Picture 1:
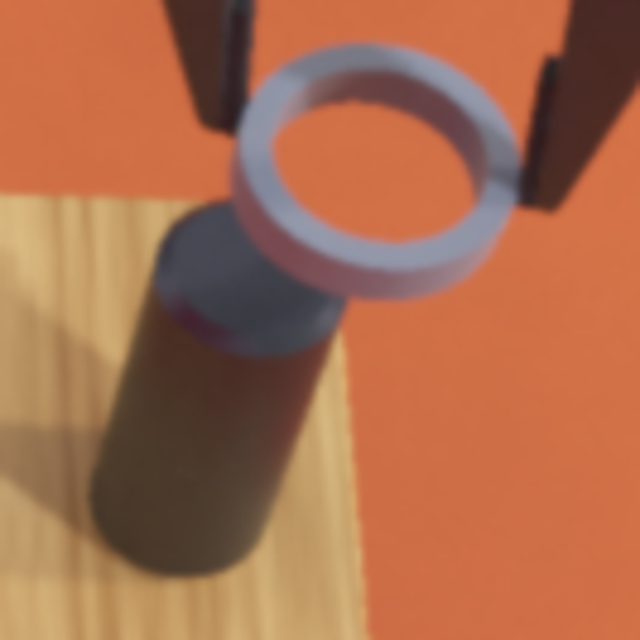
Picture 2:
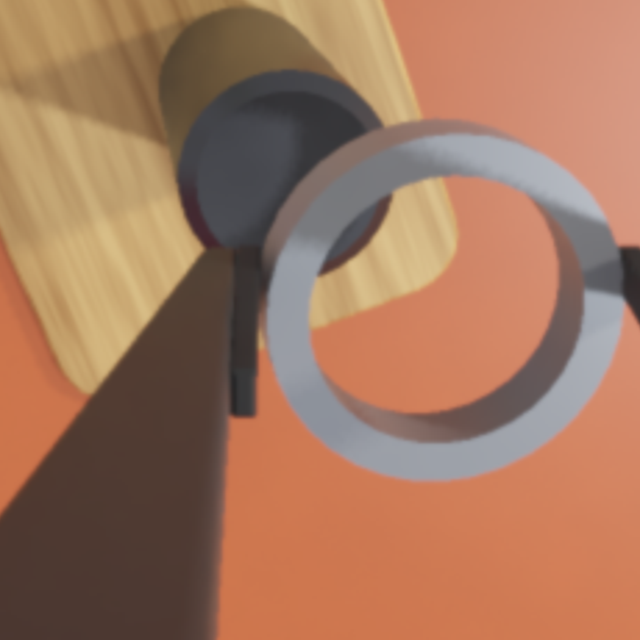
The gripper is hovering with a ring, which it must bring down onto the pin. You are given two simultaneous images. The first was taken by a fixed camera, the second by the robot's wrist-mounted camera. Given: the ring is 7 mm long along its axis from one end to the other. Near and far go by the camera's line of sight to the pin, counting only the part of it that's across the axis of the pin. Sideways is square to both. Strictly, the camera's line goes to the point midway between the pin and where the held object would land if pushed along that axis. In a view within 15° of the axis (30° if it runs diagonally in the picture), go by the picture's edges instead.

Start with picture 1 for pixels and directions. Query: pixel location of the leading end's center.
(366, 189)

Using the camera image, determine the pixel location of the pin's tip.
(254, 266)

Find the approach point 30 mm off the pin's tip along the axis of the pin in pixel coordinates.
(299, 128)

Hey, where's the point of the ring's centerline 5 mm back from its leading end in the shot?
(375, 165)

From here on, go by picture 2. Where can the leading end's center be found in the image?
(428, 288)

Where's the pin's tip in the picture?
(289, 182)

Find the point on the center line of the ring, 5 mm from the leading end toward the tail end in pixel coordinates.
(442, 305)

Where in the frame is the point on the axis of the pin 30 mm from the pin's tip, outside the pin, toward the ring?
(331, 261)

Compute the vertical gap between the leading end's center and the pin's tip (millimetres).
27 mm

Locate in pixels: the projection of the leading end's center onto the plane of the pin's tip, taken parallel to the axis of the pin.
(375, 212)

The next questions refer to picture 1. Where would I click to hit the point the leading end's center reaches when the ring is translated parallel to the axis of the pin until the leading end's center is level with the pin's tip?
(321, 314)

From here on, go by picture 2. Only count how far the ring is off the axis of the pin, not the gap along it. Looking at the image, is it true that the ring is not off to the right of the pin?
No

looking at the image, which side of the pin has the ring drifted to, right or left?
right

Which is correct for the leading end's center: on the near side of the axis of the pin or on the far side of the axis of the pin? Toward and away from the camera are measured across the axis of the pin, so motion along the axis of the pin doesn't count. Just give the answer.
Far side

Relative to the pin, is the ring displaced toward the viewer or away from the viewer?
Away from the viewer

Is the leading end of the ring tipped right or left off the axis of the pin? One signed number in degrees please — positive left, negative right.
1

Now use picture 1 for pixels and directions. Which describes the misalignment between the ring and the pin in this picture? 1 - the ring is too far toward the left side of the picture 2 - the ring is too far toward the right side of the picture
2

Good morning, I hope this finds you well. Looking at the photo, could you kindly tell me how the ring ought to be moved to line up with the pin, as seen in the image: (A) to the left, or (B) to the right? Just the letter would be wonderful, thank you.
A

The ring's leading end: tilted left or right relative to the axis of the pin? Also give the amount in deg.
Left, 2°
